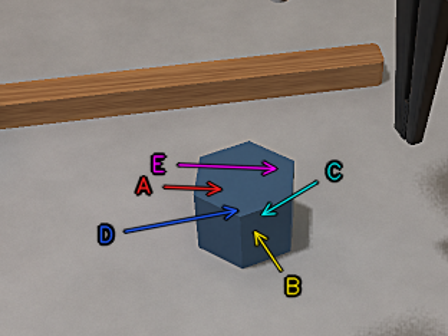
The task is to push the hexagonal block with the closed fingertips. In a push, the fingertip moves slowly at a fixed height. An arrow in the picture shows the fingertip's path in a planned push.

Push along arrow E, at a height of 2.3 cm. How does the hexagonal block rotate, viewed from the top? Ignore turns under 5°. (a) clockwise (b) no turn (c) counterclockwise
a
